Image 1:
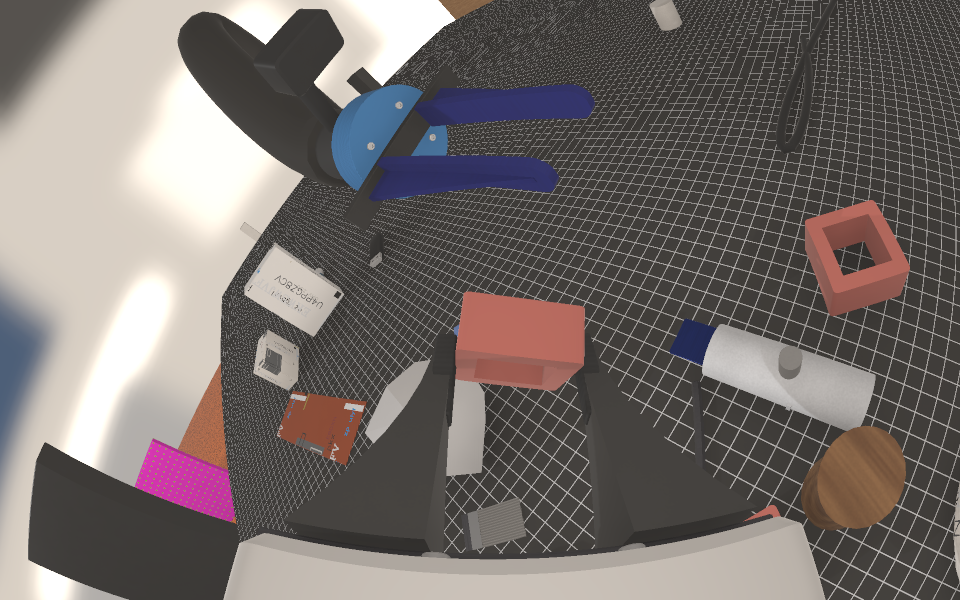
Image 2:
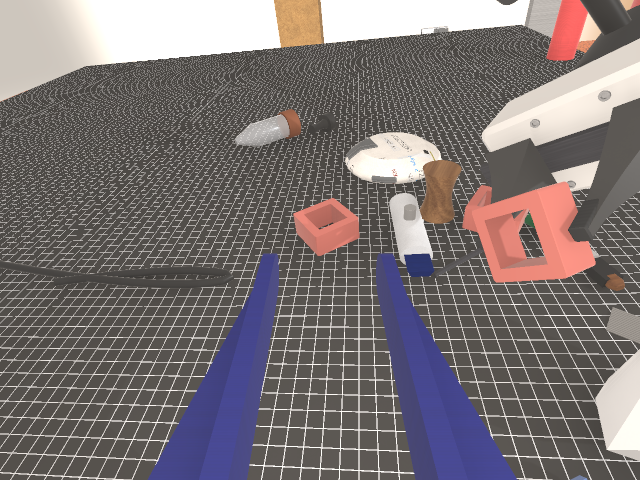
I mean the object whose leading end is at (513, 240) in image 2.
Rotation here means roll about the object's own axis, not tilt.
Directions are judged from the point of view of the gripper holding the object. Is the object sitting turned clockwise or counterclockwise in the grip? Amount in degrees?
5.0° clockwise
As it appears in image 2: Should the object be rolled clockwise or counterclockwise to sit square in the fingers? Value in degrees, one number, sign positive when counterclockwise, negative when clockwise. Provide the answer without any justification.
-5.0
